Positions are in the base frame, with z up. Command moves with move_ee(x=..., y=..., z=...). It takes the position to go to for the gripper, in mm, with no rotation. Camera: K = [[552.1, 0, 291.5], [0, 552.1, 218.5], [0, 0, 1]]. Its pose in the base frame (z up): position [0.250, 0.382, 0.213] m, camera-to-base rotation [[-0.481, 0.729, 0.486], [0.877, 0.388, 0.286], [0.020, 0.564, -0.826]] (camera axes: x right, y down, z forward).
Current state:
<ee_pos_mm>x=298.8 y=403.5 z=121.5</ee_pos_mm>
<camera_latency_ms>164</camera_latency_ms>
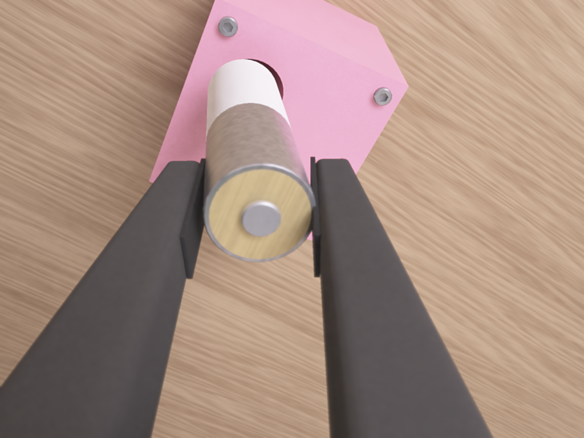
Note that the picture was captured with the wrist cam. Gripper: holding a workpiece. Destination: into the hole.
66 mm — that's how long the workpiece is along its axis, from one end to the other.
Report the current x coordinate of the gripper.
298.8 mm
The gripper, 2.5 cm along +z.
move_ee(x=298.8, y=403.5, z=146.5)
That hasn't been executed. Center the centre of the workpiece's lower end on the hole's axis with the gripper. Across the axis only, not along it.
move_ee(x=302.1, y=406.6, z=121.5)
